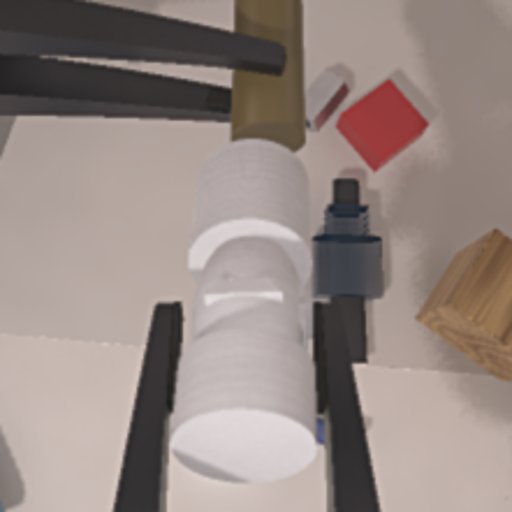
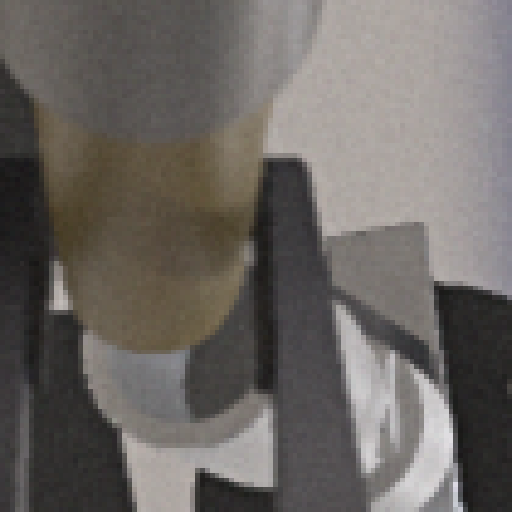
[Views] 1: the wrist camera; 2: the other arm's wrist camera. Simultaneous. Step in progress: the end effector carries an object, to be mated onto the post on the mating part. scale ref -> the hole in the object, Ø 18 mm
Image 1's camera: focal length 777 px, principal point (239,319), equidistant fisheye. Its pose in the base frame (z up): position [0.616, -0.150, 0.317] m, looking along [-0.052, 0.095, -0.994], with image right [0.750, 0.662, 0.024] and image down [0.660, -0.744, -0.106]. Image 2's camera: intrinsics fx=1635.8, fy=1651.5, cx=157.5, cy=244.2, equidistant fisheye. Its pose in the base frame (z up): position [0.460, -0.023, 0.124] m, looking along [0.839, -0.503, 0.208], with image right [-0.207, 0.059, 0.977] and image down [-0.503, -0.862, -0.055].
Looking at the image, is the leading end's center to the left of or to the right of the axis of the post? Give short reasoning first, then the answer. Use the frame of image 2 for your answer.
Leading end at (188,333), post at (151,266)
Gap along the axis ≈ 12.3 mm
Pushed straight on, it lands at (191,296)
Its miss has a component of 40.9 px right
Scale that way ≈ 10.89 px/mm
Offset = 40.9 / 10.89 = 3.8 mm
Answer: right
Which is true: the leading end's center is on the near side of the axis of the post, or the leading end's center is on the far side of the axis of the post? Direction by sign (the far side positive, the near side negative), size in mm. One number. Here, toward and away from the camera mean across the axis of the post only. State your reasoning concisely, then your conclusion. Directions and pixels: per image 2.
Image 2: leading end at (188,333), post at (151,266)
Image 1: leading end at (253,182), post at (268,139)
Let g be the gap along the axis, d the offset away from image 2's camera, and s the offset to the right in image 2
s ≈ 3.8 mm
In image 2 it looks 6.5 mm out along the axis: 0.31 g - 0.95 d + 0.04 s = 6.5
In image 1 it looks 9.0 mm out along the axis: 0.87 g - 0.05 d - 0.49 s = 9.0
Solving: g = 12.3 mm, d = -2.7 mm
Answer: -2.7
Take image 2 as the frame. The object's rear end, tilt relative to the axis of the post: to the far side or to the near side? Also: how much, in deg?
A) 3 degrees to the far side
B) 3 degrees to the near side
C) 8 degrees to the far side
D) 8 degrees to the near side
A
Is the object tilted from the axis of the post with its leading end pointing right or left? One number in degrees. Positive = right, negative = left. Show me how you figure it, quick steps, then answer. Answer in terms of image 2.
Leading end at (188,333)
50 mm back along its center line: (339,423)
If it were straight, that would be at (178,439)
The difference has a component of 158.1 px right
At about 7.85 px/mm, that's 158.1 / 7.85 = 20.1 mm
Its rear end leans asin(20.1 / 50) = 24° that way, so its leading end points left
Answer: -24
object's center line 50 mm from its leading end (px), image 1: (246,377)
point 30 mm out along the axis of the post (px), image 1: (267,267)
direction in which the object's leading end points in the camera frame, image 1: [0.03, -0.77, 0.64]
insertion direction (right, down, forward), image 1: [0.02, -0.96, 0.28]
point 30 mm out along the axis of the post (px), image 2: (151,352)
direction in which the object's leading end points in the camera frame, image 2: [-0.40, -0.28, -0.87]
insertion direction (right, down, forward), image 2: [0.01, -0.32, -0.95]
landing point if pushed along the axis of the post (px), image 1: (253,132)
